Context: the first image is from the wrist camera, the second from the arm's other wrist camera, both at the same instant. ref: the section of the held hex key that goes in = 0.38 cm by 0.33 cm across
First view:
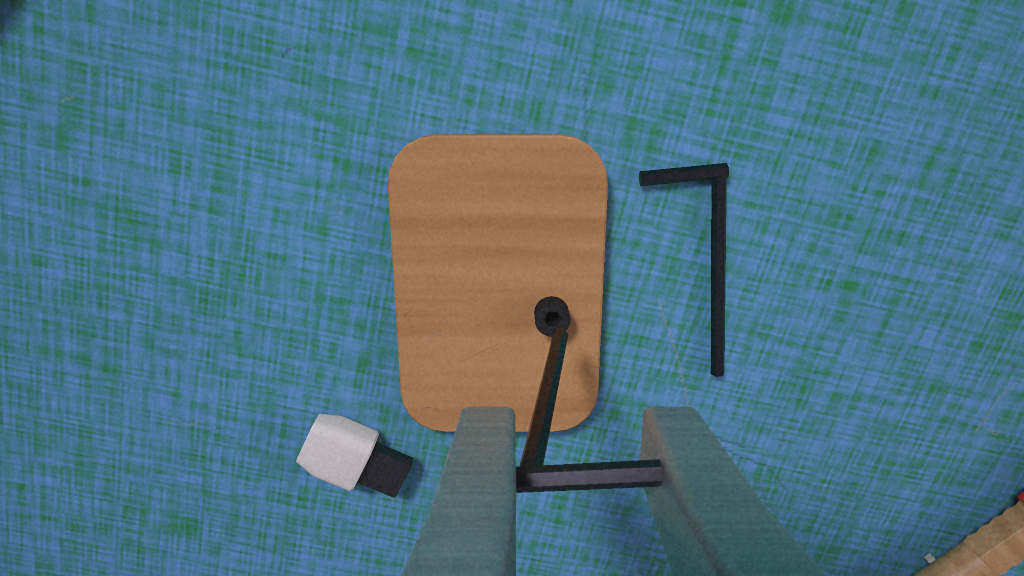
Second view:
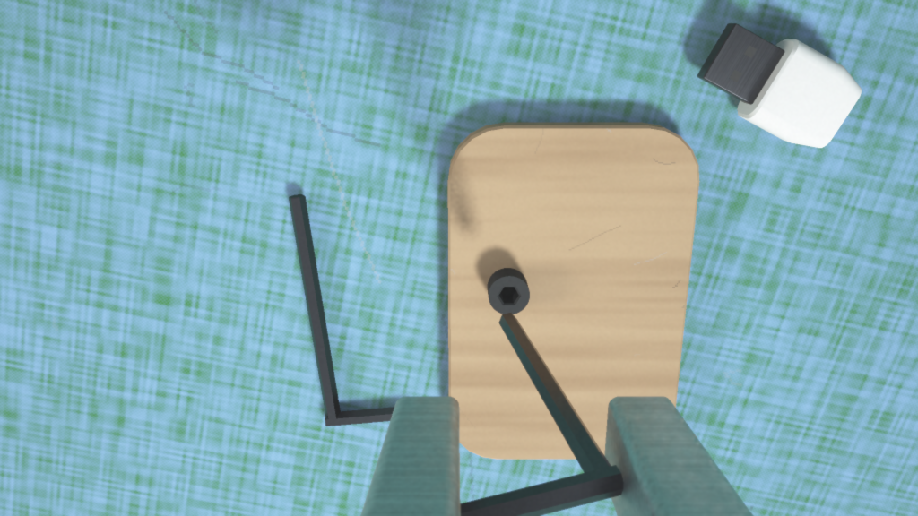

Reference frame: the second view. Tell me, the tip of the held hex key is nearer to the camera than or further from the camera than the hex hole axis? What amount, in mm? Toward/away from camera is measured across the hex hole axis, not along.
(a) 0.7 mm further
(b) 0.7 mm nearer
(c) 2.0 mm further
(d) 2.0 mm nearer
a
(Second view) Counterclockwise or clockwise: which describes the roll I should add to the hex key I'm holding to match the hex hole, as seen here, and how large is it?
Clockwise, 10°.
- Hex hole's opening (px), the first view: (552, 320)
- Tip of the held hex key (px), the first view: (560, 334)
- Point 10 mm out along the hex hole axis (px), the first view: (555, 335)
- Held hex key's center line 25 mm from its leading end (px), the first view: (549, 383)
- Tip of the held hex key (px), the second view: (507, 320)
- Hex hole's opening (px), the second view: (509, 295)
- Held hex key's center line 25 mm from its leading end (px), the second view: (541, 375)
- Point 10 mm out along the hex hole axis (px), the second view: (512, 313)
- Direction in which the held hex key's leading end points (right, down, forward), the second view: [-0.16, -0.30, 0.94]
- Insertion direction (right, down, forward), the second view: [0.00, -0.31, 0.95]
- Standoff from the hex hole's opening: 11.6 mm
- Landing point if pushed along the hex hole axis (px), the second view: (503, 299)
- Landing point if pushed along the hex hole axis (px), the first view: (557, 316)
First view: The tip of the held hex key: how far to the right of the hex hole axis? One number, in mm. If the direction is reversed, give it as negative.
1.3
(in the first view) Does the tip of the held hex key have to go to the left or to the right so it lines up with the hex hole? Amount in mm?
1.3 mm left
